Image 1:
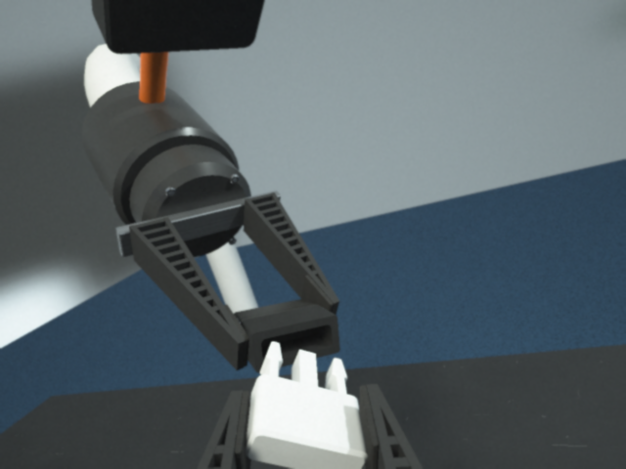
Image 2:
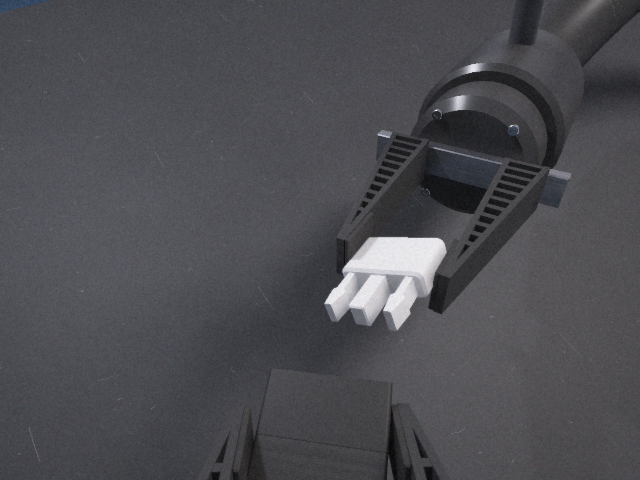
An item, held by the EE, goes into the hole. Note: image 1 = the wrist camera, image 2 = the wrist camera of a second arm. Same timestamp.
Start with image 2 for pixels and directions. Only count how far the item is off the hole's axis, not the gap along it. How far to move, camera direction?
3.2 mm away from the camera.

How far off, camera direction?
3.2 mm too close to the camera.

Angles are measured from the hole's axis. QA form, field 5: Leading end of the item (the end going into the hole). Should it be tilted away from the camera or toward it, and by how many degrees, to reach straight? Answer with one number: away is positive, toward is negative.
14°

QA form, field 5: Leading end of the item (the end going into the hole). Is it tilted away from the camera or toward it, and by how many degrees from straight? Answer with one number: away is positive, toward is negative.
-14°

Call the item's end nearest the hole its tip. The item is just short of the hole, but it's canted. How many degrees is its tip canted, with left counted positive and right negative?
+23°

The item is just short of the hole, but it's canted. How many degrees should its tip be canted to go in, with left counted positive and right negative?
-23°

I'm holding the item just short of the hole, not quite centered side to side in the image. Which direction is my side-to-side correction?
Leftward.

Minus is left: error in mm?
5.5 mm
